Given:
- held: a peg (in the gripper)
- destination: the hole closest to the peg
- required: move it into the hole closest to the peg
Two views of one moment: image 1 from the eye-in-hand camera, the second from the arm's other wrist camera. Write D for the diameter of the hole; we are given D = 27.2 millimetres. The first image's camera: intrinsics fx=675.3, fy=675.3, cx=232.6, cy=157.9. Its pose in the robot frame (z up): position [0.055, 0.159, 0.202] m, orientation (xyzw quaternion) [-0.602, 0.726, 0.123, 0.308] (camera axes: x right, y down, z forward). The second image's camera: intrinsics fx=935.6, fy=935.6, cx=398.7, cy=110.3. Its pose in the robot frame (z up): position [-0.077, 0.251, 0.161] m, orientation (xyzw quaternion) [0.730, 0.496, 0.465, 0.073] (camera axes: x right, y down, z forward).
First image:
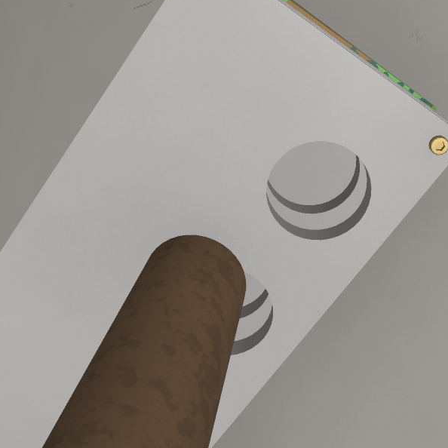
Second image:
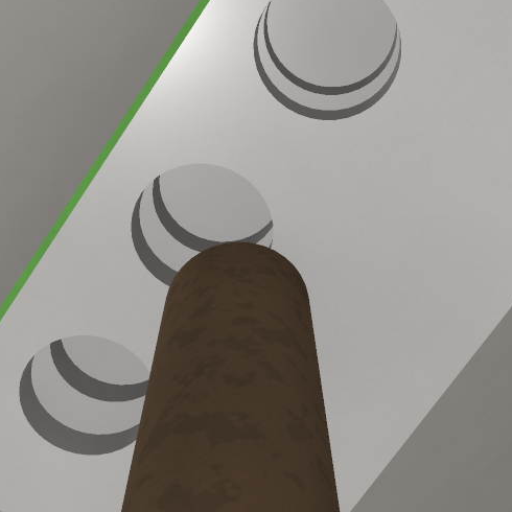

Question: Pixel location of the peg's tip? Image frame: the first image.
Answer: (194, 282)

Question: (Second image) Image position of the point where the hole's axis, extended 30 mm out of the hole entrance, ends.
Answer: (172, 301)

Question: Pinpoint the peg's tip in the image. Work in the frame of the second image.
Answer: (237, 309)

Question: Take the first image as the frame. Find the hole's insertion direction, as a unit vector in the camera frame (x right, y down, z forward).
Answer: [0.03, -0.28, 0.96]

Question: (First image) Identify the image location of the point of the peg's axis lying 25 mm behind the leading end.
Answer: (173, 336)

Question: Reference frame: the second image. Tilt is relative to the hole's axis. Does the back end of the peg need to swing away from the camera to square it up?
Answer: Yes

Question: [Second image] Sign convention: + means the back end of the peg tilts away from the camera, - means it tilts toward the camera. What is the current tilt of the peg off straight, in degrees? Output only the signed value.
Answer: -4

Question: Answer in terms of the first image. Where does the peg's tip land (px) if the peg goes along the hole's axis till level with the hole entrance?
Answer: (197, 269)

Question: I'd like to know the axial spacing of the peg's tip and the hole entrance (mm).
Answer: 7.6

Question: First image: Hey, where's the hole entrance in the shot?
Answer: (223, 312)

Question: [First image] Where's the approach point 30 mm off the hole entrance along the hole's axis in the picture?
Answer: (218, 376)

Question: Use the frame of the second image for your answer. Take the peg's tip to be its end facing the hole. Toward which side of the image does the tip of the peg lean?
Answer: Left

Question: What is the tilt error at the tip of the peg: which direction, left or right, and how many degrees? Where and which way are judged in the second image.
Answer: Left, 5°

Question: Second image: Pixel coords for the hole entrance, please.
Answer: (202, 230)

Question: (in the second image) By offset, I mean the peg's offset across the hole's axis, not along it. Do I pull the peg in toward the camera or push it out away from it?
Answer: Pull it in toward the camera, 9.7 mm.

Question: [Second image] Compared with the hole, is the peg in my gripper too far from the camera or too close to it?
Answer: It's too far from the camera.

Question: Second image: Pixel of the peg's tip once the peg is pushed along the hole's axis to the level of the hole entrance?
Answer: (242, 291)

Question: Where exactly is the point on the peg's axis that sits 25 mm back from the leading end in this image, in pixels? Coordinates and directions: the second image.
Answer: (235, 374)

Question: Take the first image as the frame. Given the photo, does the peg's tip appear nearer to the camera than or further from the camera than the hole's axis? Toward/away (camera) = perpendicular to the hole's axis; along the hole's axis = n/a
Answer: nearer

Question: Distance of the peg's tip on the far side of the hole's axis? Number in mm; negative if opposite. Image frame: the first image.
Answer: -11.9

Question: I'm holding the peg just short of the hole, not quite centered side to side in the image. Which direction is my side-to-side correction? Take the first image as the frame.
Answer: Rightward.
